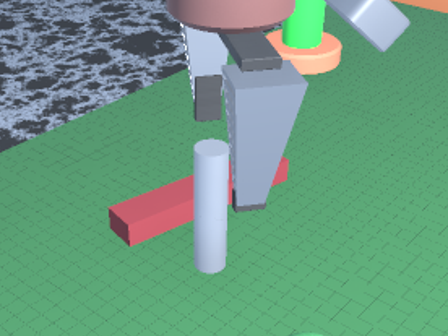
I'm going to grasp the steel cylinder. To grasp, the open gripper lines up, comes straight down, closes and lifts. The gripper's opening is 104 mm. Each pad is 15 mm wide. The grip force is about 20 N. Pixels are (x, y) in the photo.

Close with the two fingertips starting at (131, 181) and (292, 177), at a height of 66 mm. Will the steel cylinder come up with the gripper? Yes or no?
Yes
